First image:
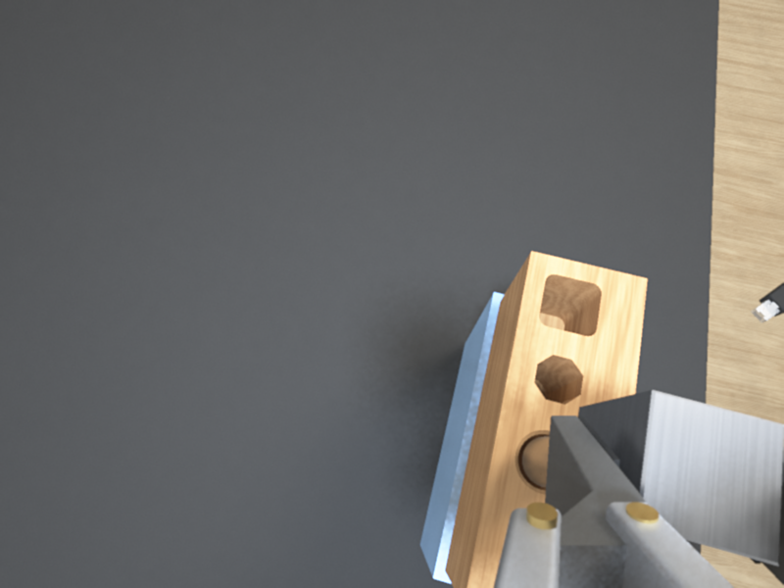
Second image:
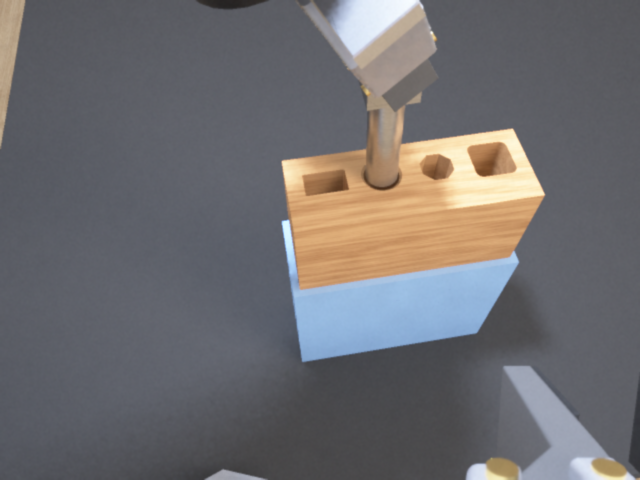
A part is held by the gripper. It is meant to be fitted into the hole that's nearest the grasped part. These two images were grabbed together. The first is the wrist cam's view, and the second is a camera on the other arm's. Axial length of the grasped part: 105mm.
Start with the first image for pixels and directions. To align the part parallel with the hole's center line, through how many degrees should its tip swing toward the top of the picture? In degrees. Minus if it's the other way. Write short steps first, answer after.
Tip at (546, 461)
50 mm back along its center line: (597, 465)
If it were straight, that would be at (596, 458)
The difference has a component of 7.6 px toward the bottom of the picture
At about 3.74 px/mm, that's 7.6 / 3.74 = 2.0 mm
Its back end leans asin(2.0 / 50) = 2° that way, so its tip points toward the top of the picture
=> -2
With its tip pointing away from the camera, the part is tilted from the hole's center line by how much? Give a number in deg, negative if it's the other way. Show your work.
If it were straight, the part would be seen about 16° from end-on
It's seen about 16° from end-on
Its back end leans 16 - 16 = 0°
=> 0
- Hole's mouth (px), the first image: (545, 461)
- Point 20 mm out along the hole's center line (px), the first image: (562, 460)
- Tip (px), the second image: (381, 174)
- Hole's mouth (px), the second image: (381, 174)
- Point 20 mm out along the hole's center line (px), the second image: (384, 151)
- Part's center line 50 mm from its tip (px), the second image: (385, 110)
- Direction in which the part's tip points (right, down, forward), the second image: [0.06, 0.52, 0.85]
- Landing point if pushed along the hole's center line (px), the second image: (381, 174)
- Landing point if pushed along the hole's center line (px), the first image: (546, 461)
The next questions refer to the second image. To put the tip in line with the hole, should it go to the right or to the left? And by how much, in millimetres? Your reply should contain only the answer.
0.0 mm
